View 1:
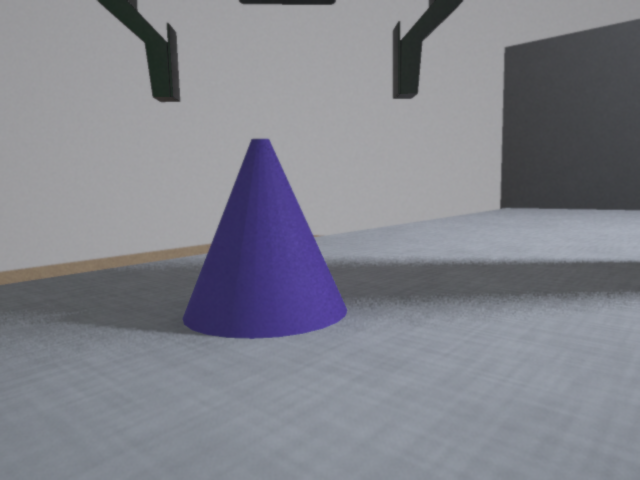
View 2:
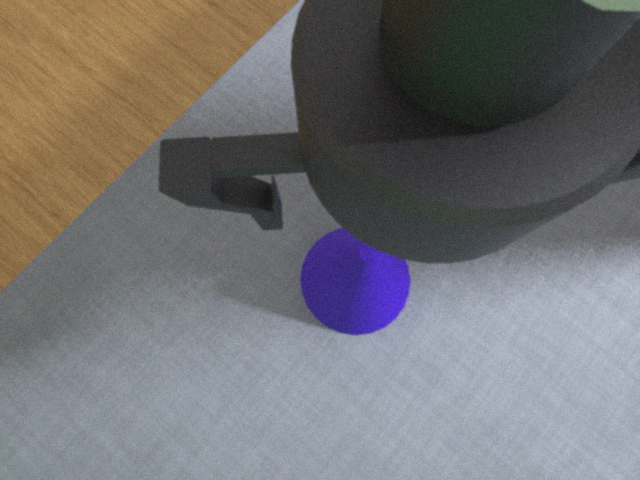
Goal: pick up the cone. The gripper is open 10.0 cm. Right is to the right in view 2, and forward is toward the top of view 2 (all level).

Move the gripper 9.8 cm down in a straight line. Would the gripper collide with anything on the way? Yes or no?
Yes
